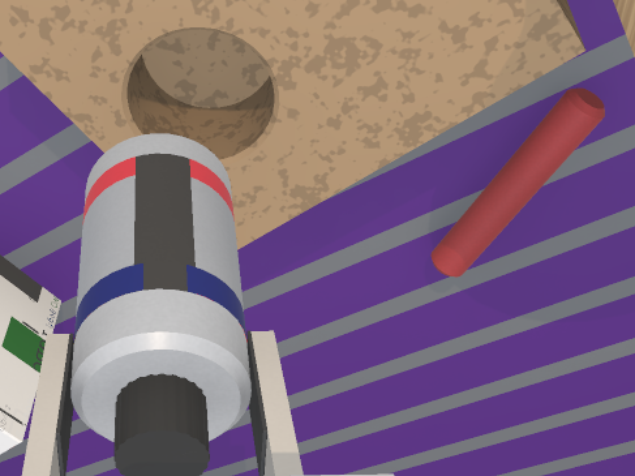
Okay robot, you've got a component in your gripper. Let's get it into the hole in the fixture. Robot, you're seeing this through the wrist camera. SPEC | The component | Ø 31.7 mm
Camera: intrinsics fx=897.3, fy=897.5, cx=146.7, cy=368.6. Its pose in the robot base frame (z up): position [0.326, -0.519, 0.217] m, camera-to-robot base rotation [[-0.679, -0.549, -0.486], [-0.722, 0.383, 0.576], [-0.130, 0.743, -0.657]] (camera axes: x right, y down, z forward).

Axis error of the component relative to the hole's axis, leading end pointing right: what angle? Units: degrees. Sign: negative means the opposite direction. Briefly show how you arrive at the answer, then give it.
Leading end at (158, 190)
50 mm back along its center line: (160, 357)
If it were straight, that would be at (124, 357)
The difference has a component of 34.8 px right
At about 5.48 px/mm, that's 34.8 / 5.48 = 6.4 mm
Its rear end leans asin(6.4 / 50) = 7° that way, so its leading end points left
So: -7
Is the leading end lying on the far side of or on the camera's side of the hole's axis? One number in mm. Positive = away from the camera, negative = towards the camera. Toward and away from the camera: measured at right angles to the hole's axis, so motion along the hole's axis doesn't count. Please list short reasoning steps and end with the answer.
Leading end at (158, 190), hole at (199, 102)
Gap along the axis ≈ 29.8 mm
Pushed straight in, it lands at (173, 114)
Its miss has a component of 17.2 px away from the camera
Scale that way ≈ 3.67 px/mm
Offset = 17.2 / 3.67 = 4.7 mm
So: 4.7
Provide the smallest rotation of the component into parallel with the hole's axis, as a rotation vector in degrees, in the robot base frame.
[-6, 5, 0]
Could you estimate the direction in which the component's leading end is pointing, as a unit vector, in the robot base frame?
[0.08, 0.10, -0.99]
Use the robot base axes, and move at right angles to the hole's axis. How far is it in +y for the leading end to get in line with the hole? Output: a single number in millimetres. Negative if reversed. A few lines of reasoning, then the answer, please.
Move right ≈ 5.6 mm, along [-0.77, -0.64, 0.00]
Move away from the camera ≈ -4.7 mm, along [-0.64, 0.77, 0.00]
y: 5.6 × -0.64 + -4.7 × 0.77 = -7.2 mm
So: -7.2
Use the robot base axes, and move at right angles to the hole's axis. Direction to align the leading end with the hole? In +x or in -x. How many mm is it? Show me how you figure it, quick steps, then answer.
Move right ≈ 5.6 mm, along [-0.77, -0.64, 0.00]
Move away from the camera ≈ -4.7 mm, along [-0.64, 0.77, 0.00]
x: 5.6 × -0.77 + -4.7 × -0.64 = -1.3 mm
So: 1.3 mm -x
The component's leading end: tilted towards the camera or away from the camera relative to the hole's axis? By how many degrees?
2° away
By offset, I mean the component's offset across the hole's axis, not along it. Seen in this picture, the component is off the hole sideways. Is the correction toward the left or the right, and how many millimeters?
Toward the right, 5.6 mm
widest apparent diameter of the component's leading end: 126 px
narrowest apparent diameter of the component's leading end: 103 px
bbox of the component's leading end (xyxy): [95, 136, 221, 239]
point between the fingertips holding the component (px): (160, 355)
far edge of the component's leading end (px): (150, 239)
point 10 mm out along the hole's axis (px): (195, 126)
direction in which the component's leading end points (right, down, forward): [0.00, -0.74, 0.67]
